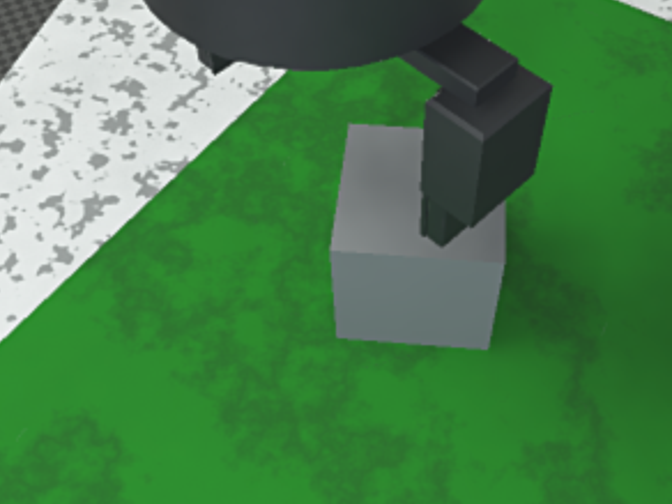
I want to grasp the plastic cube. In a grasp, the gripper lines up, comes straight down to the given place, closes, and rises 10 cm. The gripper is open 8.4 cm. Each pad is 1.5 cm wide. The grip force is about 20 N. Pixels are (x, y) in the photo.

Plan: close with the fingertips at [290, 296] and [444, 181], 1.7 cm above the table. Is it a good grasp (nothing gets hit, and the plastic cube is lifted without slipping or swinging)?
No.
